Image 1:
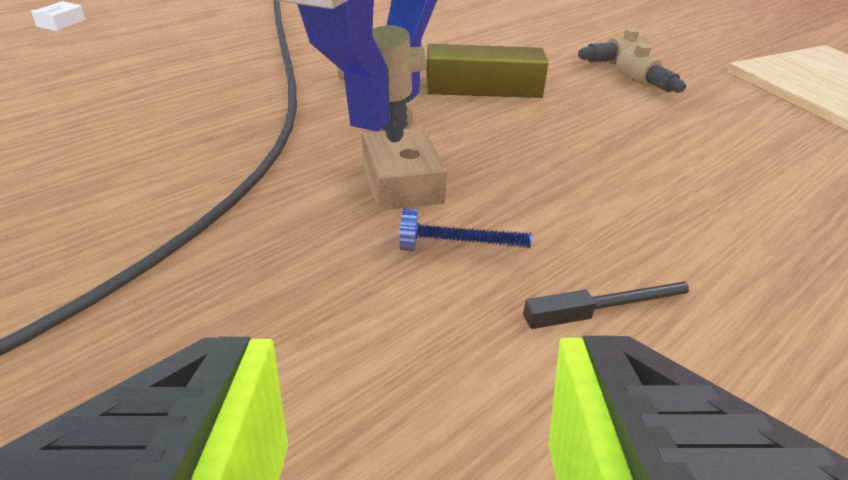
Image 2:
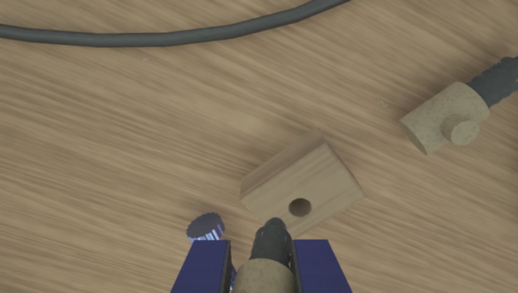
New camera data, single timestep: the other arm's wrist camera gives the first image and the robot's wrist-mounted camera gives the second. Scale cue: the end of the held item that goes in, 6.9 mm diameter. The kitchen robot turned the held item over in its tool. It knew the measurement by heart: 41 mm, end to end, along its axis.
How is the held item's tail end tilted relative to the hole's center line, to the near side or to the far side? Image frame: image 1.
near side
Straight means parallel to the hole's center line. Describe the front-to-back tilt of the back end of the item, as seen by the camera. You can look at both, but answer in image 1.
Leaning toward the camera
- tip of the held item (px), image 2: (276, 223)
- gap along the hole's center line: 10 mm
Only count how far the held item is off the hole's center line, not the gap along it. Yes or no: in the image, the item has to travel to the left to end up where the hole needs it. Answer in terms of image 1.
No
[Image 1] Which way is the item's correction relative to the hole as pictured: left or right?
Right
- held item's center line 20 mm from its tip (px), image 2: (266, 277)
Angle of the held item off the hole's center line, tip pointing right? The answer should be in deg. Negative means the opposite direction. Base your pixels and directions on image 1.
4.3
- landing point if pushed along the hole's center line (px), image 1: (394, 162)
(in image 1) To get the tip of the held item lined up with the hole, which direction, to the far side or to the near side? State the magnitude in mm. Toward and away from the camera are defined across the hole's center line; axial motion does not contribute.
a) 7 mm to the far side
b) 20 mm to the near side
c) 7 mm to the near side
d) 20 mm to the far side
a
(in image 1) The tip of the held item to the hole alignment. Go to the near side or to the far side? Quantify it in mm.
far side, 7 mm
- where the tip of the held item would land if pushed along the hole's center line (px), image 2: (274, 203)
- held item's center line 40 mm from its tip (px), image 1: (387, 39)
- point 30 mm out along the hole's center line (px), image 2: (316, 283)
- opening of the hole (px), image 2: (300, 208)
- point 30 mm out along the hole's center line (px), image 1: (412, 80)
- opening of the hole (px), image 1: (409, 153)
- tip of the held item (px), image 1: (395, 138)
